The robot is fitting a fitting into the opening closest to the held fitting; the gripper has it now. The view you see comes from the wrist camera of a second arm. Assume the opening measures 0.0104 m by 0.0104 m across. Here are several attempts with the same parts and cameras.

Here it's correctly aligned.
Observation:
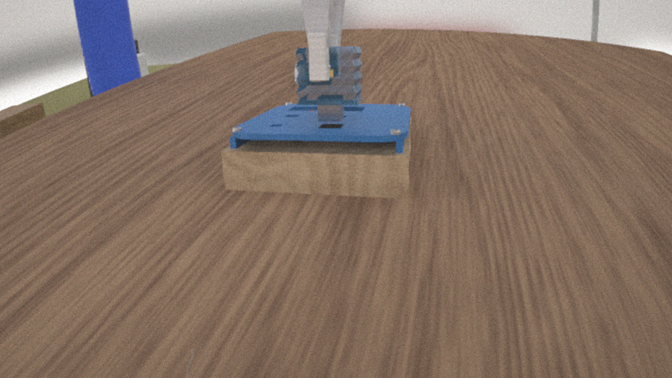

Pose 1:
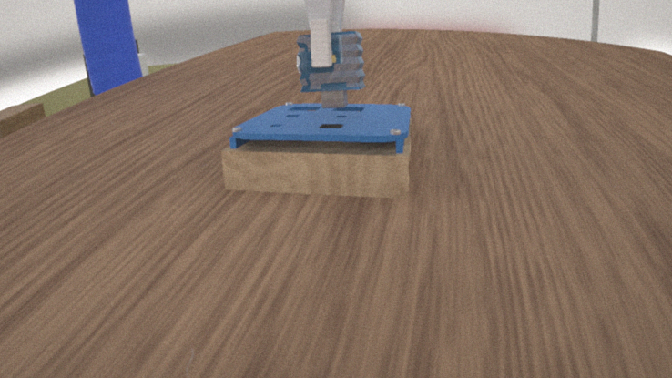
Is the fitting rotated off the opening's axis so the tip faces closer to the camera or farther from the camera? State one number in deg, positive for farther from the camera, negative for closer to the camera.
-3
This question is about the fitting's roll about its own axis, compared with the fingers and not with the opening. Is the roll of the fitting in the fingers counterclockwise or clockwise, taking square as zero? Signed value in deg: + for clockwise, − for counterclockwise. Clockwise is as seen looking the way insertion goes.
0
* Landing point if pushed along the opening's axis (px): [335, 126]

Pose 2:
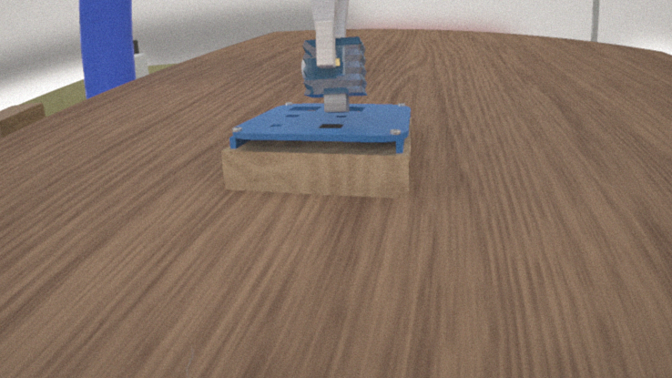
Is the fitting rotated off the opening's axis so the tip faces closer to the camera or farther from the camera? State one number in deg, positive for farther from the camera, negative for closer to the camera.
-12
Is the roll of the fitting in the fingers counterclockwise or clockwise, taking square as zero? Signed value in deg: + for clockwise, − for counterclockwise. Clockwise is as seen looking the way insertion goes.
0
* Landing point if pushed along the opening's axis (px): [337, 124]
